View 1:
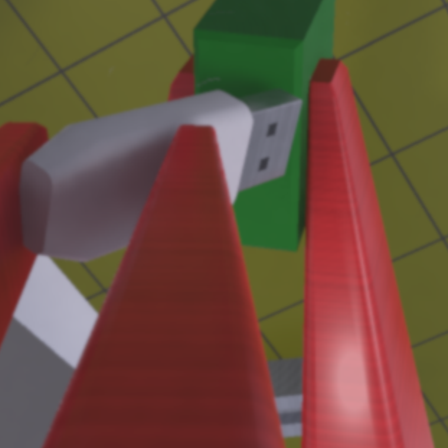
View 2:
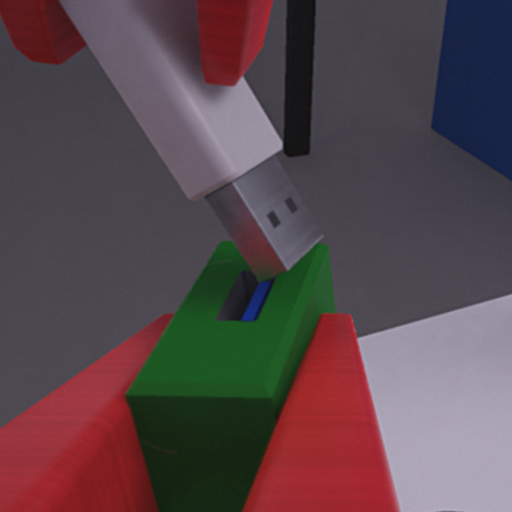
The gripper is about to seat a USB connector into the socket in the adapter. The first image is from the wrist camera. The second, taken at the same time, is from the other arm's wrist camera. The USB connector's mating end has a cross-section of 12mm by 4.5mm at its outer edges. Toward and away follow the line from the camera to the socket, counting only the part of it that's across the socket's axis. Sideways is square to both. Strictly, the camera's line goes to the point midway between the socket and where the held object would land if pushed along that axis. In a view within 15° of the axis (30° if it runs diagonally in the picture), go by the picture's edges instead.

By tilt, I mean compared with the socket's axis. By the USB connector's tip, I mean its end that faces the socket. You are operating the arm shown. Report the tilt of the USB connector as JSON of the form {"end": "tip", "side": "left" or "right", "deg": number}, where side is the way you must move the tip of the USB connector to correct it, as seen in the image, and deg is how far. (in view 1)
{"end": "tip", "side": "left", "deg": 30}
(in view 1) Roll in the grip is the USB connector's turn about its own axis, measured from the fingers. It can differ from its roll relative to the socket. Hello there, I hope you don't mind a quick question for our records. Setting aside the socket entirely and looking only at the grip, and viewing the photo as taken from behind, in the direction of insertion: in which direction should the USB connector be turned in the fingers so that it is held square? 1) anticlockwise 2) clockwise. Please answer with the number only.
1
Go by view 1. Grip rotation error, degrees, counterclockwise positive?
-16°
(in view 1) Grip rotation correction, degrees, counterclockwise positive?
+16°
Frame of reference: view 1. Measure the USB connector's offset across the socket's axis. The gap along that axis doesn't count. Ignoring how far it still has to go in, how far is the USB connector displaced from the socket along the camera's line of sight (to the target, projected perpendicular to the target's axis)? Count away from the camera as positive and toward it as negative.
-5.0 mm
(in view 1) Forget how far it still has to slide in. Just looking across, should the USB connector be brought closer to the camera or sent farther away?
farther away
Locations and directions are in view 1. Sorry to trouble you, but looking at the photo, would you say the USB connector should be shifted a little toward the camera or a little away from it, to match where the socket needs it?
away
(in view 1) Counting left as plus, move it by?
3.8 mm
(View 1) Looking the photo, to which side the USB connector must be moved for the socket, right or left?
Left
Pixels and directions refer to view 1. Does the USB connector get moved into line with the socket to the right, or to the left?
left
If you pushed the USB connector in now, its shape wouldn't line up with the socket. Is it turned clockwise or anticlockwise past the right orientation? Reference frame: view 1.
It's turned clockwise past it.
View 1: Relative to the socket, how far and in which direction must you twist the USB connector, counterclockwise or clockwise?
Twist it 9° counterclockwise.
